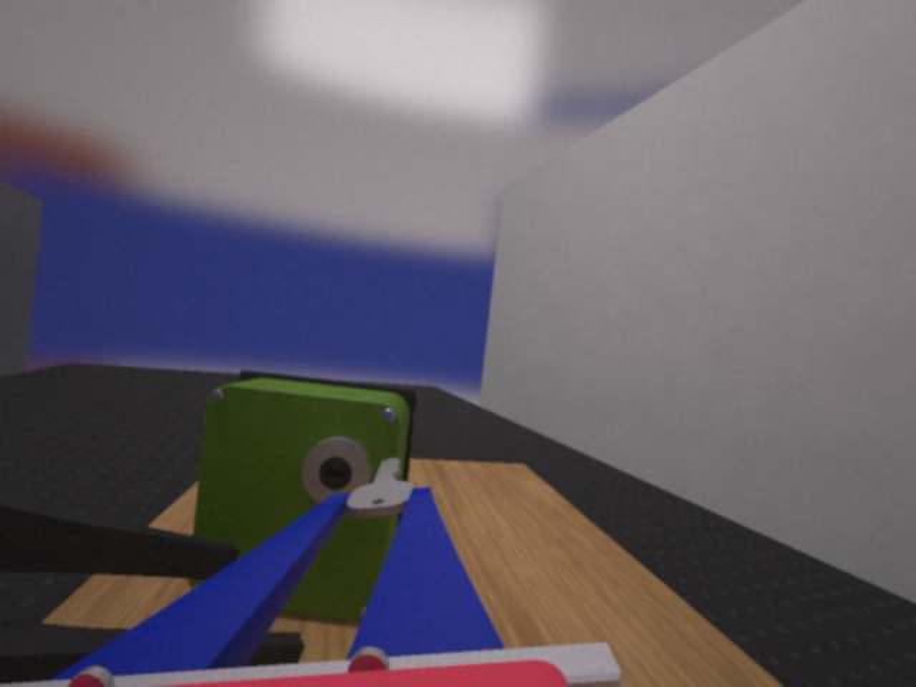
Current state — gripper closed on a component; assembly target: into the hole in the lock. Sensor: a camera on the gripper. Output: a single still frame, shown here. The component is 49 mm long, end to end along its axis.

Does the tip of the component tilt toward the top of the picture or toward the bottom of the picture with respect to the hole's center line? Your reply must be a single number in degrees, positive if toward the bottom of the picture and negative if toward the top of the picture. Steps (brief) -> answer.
Tip at (393, 460)
30 mm back along its center line: (384, 487)
If it were straight, that would be at (379, 484)
The difference has a component of 3.2 px toward the bottom of the picture
At about 2.83 px/mm, that's 3.2 / 2.83 = 1.1 mm
Its back end leans asin(1.1 / 30) = 2° that way, so its tip points toward the top of the picture
=> -2

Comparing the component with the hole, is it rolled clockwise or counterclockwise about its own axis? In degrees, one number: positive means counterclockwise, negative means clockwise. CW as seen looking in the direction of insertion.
11

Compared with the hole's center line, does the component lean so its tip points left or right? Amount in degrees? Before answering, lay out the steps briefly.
Tip at (393, 460)
30 mm back along its center line: (384, 487)
If it were straight, that would be at (379, 484)
The difference has a component of 5.2 px right
At about 2.83 px/mm, that's 5.2 / 2.83 = 1.8 mm
Its back end leans asin(1.8 / 30) = 3° that way, so its tip points left
=> 3° left

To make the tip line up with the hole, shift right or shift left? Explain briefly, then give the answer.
Tip at (393, 460), hole at (335, 473)
Gap along the axis ≈ 6.9 mm
Pushed straight in, it lands at (396, 455)
Its miss has a component of 61.0 px right
Scale that way ≈ 2.27 px/mm
Offset = 61.0 / 2.27 = 26.9 mm
=> Left

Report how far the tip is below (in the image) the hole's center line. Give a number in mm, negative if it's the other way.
-7.9

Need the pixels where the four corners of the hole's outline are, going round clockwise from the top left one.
(325, 469), (346, 471), (345, 477), (324, 475)

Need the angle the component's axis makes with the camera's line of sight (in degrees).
19

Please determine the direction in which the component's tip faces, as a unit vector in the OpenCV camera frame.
[-0.05, -0.05, 1.00]

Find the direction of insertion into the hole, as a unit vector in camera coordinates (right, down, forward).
[0.02, -0.01, 1.00]

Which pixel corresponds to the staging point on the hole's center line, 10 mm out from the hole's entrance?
(328, 481)

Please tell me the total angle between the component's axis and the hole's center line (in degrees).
4
